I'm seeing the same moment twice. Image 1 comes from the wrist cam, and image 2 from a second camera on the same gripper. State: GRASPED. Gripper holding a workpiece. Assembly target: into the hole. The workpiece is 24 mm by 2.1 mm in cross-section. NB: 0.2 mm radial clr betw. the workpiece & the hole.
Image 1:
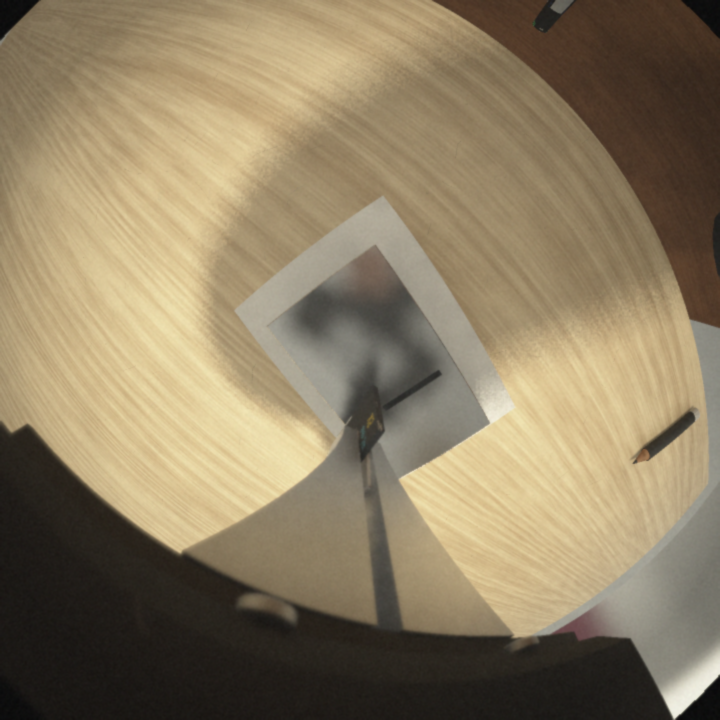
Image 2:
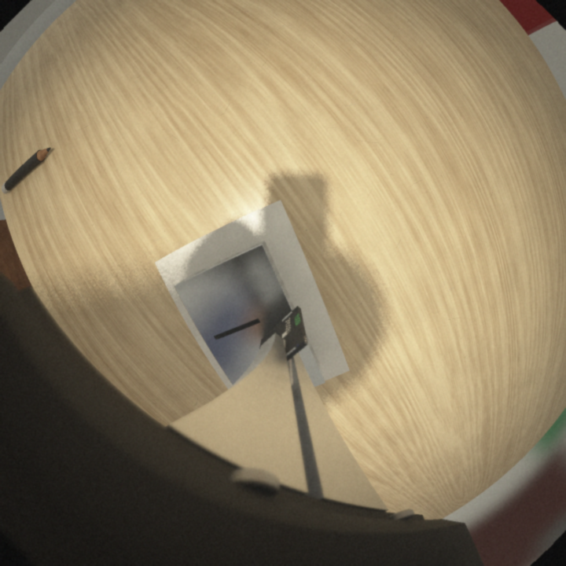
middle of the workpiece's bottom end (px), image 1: (357, 412)
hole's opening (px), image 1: (412, 390)
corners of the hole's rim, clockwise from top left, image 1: (382, 406), (438, 369), (442, 374), (385, 411)
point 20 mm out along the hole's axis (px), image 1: (421, 416)
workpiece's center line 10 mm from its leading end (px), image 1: (356, 425)
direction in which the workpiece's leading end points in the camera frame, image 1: [0.00, -0.25, 0.97]
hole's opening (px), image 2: (236, 329)
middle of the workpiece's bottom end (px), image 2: (280, 324)
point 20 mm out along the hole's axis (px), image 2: (229, 351)
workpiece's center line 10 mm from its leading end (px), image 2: (280, 334)
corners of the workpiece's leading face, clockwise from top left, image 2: (261, 339), (297, 305), (300, 308), (264, 342)
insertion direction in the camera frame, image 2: [-0.04, -0.24, 0.97]
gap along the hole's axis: 0.0017 m
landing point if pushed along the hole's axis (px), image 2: (280, 322)
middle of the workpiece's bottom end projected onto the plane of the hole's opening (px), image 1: (357, 410)

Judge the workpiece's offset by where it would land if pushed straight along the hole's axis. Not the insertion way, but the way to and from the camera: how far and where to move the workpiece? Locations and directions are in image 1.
5.2 mm closer to the camera

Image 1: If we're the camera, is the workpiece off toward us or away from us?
away from us

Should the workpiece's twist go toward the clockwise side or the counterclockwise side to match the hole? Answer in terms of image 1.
clockwise

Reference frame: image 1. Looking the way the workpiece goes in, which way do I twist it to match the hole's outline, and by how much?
Clockwise, 22°

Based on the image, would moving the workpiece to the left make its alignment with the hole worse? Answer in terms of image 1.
Yes

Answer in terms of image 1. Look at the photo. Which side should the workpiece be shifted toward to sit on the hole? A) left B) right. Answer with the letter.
B

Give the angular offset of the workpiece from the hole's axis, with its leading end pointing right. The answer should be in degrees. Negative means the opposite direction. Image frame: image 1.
-2

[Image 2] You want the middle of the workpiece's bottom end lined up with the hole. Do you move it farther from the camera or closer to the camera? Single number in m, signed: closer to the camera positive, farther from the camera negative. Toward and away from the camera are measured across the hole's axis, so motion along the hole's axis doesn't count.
-0.0069

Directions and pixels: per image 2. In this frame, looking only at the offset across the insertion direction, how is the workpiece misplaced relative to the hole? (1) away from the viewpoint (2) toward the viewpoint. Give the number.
2
